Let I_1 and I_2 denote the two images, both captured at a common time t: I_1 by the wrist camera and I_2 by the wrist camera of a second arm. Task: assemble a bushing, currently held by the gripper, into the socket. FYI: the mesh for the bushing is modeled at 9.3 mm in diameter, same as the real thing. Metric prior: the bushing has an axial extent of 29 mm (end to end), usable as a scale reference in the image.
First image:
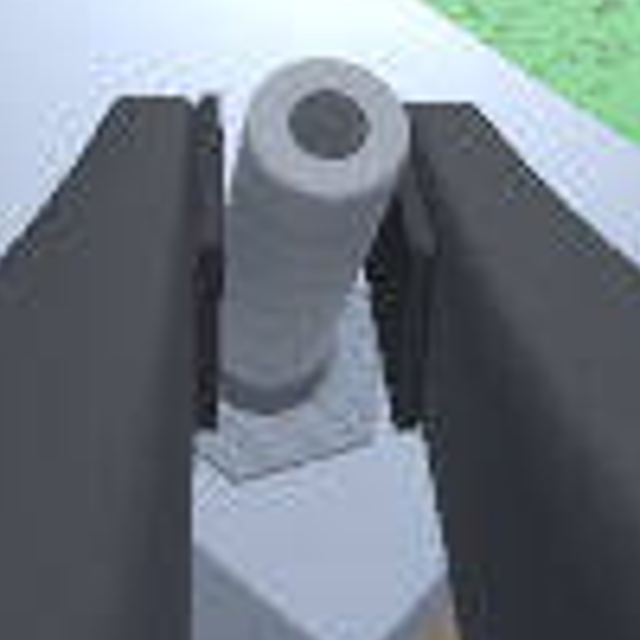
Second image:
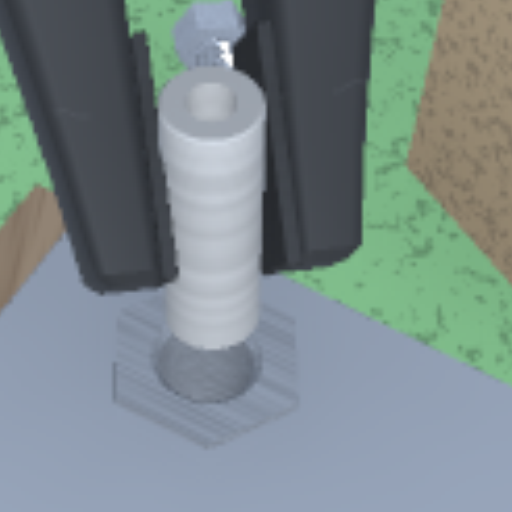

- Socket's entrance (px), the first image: (264, 352)
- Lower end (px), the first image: (266, 326)
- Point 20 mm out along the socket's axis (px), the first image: (281, 224)
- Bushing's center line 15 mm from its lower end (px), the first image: (295, 233)
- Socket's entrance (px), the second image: (207, 357)
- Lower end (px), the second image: (212, 311)
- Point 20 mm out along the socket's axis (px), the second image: (221, 228)
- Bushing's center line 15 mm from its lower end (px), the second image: (211, 208)
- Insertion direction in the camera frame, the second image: [-0.09, 0.53, 0.84]
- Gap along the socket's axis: 6.4 mm
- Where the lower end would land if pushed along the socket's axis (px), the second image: (207, 350)
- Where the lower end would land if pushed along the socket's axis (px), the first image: (261, 362)
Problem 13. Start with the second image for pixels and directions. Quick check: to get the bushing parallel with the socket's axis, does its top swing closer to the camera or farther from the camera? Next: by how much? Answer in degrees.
1° closer
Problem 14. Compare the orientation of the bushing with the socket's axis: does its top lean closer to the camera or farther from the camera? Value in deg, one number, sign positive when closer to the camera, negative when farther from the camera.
-1
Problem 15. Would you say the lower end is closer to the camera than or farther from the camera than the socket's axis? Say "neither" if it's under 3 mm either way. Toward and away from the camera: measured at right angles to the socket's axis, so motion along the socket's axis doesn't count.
neither
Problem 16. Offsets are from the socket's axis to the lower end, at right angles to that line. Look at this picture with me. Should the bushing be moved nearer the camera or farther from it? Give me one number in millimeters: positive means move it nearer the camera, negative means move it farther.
+0.9 mm
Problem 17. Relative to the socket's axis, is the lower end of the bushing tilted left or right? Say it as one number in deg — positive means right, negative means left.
4
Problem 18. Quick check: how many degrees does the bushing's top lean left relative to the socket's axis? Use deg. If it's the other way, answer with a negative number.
4
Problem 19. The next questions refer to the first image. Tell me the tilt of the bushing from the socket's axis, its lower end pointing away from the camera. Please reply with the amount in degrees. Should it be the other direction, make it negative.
2
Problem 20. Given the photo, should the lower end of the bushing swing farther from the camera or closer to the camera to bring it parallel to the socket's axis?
Closer
